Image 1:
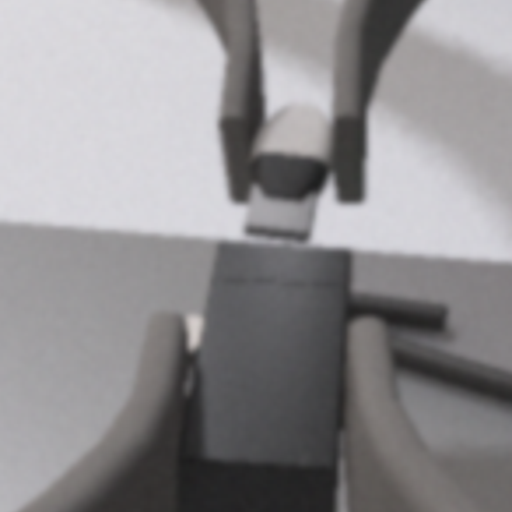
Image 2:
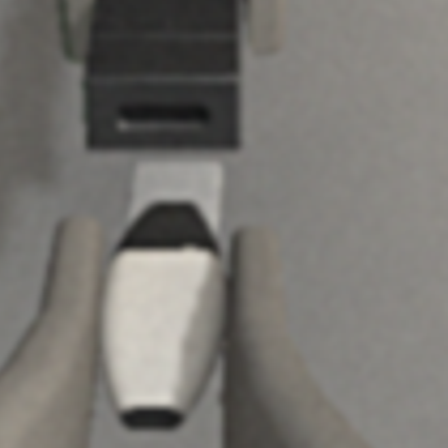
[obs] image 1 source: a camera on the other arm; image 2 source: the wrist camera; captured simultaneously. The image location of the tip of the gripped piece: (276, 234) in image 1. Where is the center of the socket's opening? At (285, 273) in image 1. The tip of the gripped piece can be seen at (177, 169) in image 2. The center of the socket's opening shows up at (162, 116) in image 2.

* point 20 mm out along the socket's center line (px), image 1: (297, 173)
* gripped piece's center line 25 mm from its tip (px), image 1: (299, 130)
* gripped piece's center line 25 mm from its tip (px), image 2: (156, 371)
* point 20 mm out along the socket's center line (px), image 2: (153, 251)
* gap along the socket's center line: 8 mm
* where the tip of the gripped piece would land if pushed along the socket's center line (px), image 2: (179, 120)
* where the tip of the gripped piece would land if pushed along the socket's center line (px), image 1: (270, 275)
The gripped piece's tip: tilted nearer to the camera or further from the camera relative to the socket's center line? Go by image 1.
nearer
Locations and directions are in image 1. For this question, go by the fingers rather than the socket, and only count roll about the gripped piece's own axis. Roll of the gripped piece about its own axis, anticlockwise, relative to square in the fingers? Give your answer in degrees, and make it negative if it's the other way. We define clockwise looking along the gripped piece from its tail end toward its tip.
7
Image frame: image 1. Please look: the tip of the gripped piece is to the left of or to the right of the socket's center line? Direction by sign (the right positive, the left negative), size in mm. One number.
-2
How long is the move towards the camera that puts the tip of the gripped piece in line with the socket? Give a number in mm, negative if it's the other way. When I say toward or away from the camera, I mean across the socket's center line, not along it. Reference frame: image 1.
1
